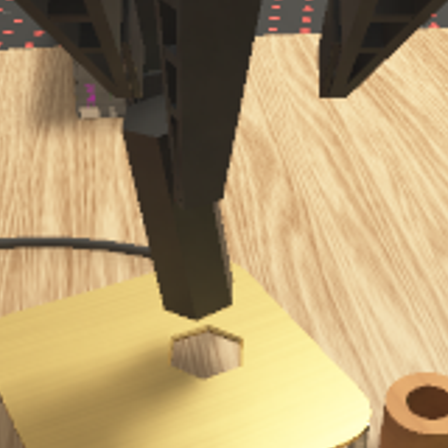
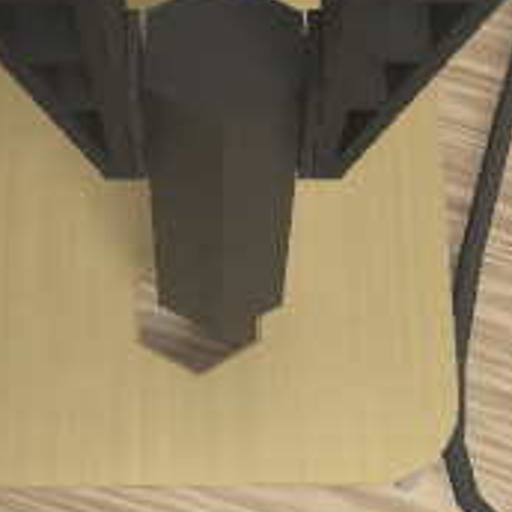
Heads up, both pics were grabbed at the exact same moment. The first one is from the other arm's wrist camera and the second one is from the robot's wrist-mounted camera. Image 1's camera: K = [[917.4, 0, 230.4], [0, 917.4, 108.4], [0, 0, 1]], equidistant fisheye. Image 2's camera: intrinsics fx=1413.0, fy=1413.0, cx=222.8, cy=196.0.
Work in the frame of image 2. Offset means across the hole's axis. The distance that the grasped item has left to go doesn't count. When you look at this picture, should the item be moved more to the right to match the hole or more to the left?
left
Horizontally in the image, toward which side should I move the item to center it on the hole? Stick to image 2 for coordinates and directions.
The left.
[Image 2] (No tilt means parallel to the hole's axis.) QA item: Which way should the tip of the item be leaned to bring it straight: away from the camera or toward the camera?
The tip should be leaned 9° away from the camera.
